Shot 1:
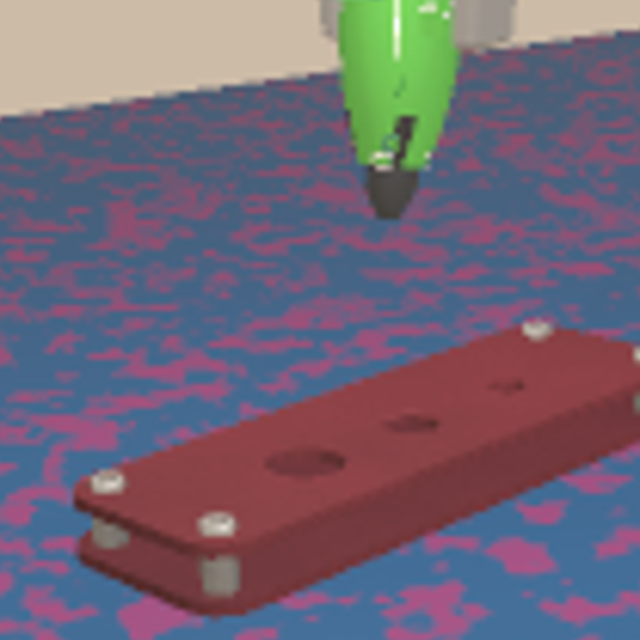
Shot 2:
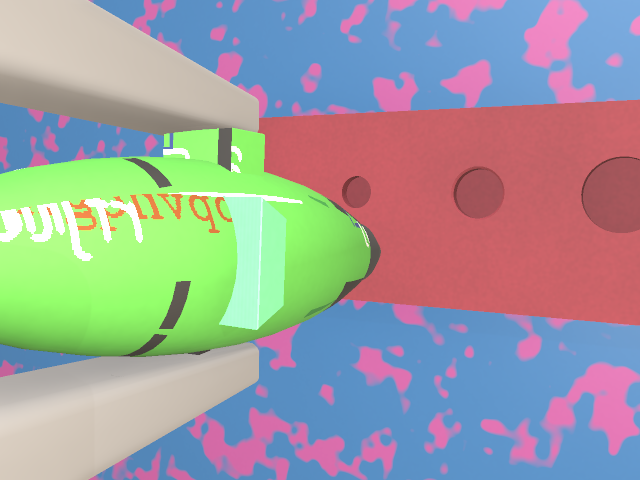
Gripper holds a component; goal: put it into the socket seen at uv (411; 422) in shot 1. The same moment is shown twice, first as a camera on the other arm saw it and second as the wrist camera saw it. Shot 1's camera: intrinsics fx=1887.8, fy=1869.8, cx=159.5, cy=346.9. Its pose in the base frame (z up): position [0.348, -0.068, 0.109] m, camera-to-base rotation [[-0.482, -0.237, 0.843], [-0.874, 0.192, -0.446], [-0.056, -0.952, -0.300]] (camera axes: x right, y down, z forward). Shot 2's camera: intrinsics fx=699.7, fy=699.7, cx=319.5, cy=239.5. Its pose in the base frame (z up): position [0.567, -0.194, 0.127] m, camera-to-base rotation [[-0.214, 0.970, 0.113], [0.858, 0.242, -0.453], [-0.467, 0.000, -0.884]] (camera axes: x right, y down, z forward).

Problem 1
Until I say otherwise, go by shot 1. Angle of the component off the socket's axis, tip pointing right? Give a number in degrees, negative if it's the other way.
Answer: -5

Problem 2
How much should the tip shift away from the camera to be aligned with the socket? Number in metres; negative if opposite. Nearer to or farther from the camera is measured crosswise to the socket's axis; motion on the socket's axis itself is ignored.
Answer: -0.0113

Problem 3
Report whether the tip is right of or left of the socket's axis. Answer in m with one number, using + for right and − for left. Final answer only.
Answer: -0.0028

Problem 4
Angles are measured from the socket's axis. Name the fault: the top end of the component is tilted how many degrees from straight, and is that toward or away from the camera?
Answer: 5 degrees away from the camera

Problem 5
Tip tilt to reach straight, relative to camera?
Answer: 5° away from the camera.

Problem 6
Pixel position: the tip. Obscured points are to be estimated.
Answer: (388, 217)

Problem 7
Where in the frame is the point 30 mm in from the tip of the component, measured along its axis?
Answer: (401, 19)

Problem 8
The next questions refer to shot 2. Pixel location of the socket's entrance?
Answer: (477, 193)

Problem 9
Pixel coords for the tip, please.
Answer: (369, 251)

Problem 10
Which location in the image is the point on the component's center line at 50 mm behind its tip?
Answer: (32, 258)

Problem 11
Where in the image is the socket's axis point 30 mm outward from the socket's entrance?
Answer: (415, 179)

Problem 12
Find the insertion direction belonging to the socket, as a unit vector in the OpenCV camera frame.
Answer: [0.47, 0.00, 0.88]

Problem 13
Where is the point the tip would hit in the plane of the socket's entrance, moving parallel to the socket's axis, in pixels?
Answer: (438, 249)

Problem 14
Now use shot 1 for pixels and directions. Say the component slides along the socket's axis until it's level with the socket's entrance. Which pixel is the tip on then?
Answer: (392, 398)

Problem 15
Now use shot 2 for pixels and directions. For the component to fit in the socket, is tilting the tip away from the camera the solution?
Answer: Yes

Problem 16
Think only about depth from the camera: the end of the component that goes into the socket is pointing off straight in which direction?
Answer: Toward the camera
